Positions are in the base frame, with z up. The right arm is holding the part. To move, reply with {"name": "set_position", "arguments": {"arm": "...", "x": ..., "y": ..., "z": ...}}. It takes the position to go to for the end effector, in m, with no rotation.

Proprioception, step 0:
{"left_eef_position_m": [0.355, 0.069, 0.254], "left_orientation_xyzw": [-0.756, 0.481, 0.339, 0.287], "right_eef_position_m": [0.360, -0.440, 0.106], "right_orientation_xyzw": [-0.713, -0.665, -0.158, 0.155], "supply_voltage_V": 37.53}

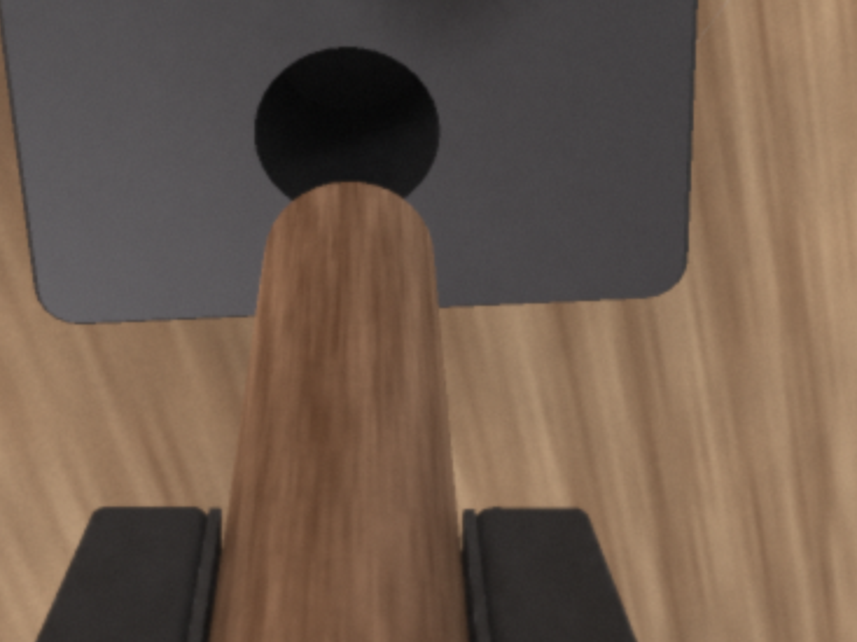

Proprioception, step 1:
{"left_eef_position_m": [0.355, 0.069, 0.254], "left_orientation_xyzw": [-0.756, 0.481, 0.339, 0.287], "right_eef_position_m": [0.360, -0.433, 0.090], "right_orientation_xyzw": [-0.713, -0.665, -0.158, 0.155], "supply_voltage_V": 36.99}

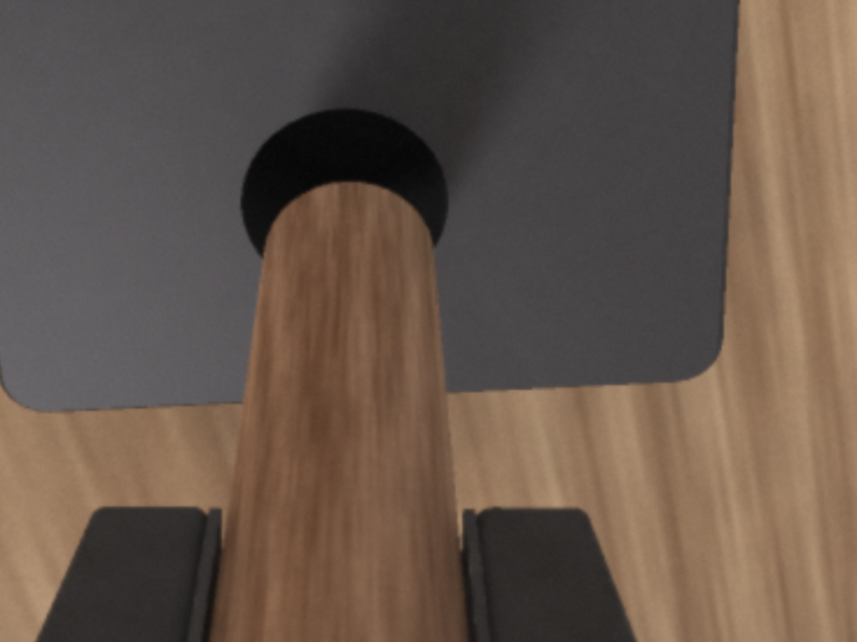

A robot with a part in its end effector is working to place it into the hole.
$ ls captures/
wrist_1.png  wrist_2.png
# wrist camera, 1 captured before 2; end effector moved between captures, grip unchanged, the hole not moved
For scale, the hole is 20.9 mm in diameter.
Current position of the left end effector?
[0.355, 0.069, 0.254]
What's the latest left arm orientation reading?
[-0.756, 0.481, 0.339, 0.287]
